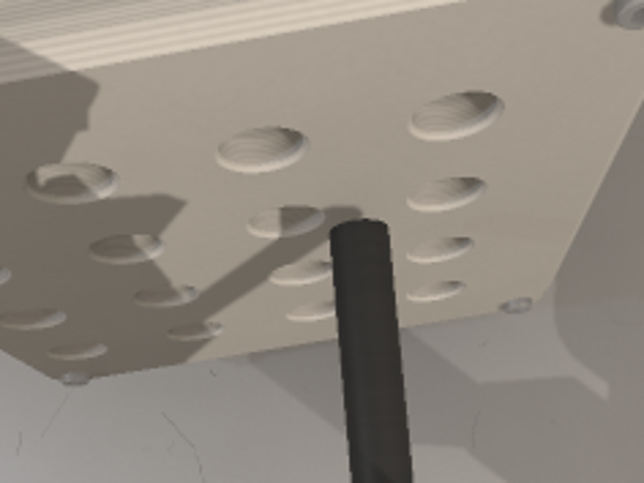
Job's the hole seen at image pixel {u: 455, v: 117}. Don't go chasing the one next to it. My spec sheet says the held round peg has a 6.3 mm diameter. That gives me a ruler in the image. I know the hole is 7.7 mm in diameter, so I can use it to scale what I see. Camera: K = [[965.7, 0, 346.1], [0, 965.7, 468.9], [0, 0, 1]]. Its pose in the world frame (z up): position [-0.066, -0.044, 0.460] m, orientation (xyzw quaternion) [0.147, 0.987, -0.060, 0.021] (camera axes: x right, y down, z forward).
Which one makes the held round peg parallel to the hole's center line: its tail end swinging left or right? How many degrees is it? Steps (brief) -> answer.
Tip at [358, 231]
20 mm back along its center line: [376, 416]
If it were straight, that would be at [388, 416]
The difference has a component of 12.0 px left
At about 9.75 px/mm, that's 12.0 / 9.75 = 1.2 mm
Its tail end leans asin(1.2 / 20) = 3° that way, so its tip points right
Answer: Right, 3°
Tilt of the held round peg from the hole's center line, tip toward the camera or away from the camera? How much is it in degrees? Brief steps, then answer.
If it were straight, the held round peg would be seen about 70° from end-on
It's seen about 68° from end-on
Its tail end leans 70 - 68 = 2° toward the camera, so its tip points away from the camera
Answer: Away, 2°
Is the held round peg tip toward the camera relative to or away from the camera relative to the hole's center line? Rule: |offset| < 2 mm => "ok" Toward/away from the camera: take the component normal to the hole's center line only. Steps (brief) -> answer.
Tip at [358, 231], hole at [455, 117]
Gap along the axis ≈ 3.1 mm
Pushed straight in, it lands at [354, 203]
Its miss has a component of 64.2 px away from the camera
Scale that way ≈ 4.3 px/mm
Offset = 64.2 / 4.3 = 14.9 mm
Answer: Away
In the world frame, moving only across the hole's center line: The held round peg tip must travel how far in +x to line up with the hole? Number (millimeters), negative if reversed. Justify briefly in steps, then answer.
Move right ≈ 11.0 mm, along [-0.99, 0.14, 0.07]
Move away from the camera ≈ -14.9 mm, along [-0.07, 0.01, -1.00]
x: 11.0 × -0.99 + -14.9 × -0.07 = -9.8 mm
Answer: -9.8
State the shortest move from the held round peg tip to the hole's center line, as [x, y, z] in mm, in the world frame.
[-9.8, 1.4, 15.6]
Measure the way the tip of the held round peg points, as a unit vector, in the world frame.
[-0.20, -0.98, -0.03]
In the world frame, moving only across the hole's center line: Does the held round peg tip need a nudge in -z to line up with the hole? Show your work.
Move right ≈ 11.0 mm, along [-0.99, 0.14, 0.07]
Move away from the camera ≈ -14.9 mm, along [-0.07, 0.01, -1.00]
z: 11.0 × 0.07 + -14.9 × -1.0 = 15.7 mm
Answer: No
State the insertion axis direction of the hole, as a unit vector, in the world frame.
[-0.14, -0.99, 0.00]
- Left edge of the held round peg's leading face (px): [329, 235]
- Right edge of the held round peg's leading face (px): [388, 227]
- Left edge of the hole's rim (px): [413, 126]
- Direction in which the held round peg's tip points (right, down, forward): [-0.09, -0.98, 0.15]
